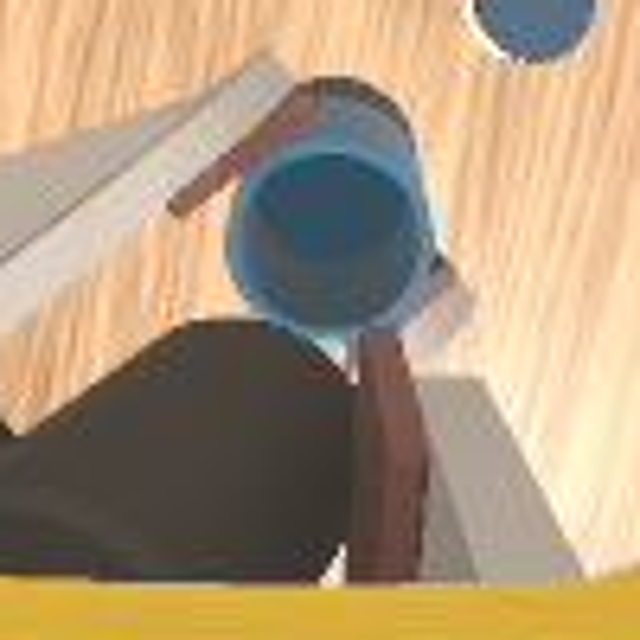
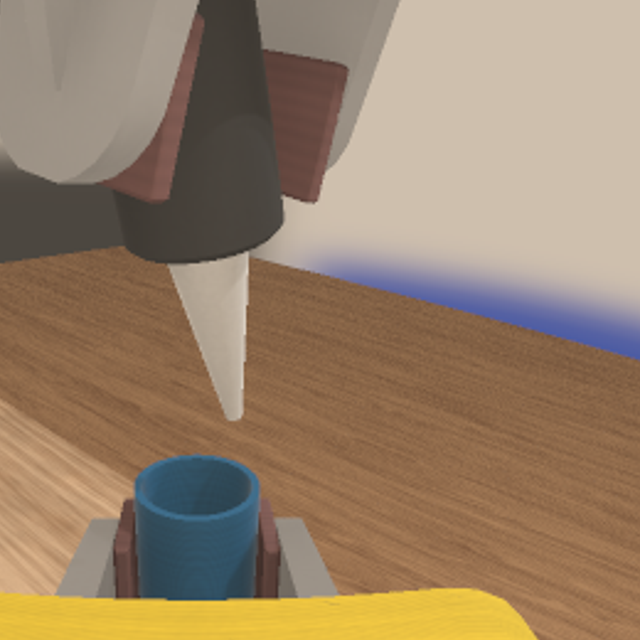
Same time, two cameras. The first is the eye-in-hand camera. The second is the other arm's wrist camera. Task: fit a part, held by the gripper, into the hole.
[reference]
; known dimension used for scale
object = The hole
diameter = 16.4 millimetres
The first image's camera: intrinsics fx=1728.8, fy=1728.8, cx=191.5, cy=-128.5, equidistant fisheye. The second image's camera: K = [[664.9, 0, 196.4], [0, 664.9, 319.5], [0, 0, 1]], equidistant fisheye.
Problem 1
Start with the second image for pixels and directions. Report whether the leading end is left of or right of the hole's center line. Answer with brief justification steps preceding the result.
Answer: Leading end at x=233, y=416, hole at x=196, y=485
Gap along the axis ≈ 13.0 mm
Pushed straight in, it lands at x=231, y=497
Its miss has a component of 35.1 px right
Scale that way ≈ 6.87 px/mm
Offset = 35.1 / 6.87 = 5.1 mm
So: Right
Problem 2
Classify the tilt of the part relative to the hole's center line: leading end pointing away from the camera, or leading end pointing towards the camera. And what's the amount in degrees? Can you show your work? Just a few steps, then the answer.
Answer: If it were straight, the part would be seen about 64° from end-on
It's seen about 55° from end-on
Its tail end leans 64 - 55 = 9° towards the camera, so its leading end points away from the camera
So: Away, 9 degrees
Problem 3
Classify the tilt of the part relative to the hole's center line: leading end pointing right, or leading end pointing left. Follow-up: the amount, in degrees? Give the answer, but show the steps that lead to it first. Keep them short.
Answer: Leading end at x=233, y=416
30 mm back along its center line: x=199, y=203
If it were straight, that would be at x=237, y=191
The difference has a component of 38.6 px left
At about 8.44 px/mm, that's 38.6 / 8.44 = 4.6 mm
Its tail end leans asin(4.6 / 30) = 9° that way, so its leading end points right
So: Right, 9 degrees
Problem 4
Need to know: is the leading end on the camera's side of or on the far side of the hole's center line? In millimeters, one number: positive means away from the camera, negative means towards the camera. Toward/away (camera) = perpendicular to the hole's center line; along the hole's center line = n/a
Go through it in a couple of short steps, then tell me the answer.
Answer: The second image: leading end at x=233, y=416, hole at x=196, y=485
The first image: leading end at x=332, y=349, hole at x=329, y=243
Let g be the gap along the axis, d the offset away from the second image's camera, and s the offset to the right in the second image
s ≈ 5.1 mm
In the second image it looks 9.3 mm out along the axis: 0.85 g + 0.52 d - 0.02 s = 9.3
In the first image it looks 0.7 mm across the axis (right is positive): 0.77 d + 0.64 s = 0.7
Solving: g = 13.1 mm, d = -3.3 mm
So: -3.3
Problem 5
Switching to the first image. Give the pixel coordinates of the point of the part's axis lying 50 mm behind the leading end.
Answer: x=119, y=573
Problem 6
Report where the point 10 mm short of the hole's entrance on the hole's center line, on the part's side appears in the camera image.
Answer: x=328, y=269
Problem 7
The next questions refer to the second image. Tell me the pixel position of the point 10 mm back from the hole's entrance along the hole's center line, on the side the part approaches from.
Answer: x=196, y=425
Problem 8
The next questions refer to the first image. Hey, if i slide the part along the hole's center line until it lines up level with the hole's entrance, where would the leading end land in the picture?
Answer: x=334, y=308
